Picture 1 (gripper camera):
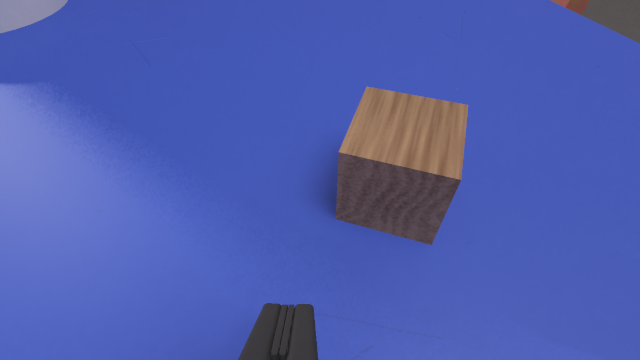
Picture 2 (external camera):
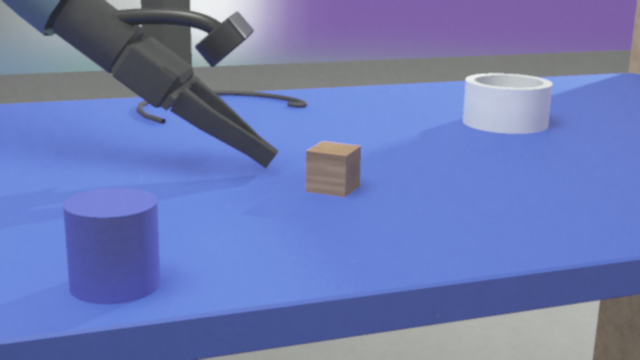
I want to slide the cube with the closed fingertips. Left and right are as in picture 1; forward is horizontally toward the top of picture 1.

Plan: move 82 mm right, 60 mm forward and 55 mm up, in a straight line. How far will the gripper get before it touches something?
All the way

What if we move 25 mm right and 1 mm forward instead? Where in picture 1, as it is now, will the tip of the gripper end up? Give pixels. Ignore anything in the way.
(381, 328)

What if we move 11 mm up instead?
(285, 317)

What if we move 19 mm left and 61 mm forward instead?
(247, 166)
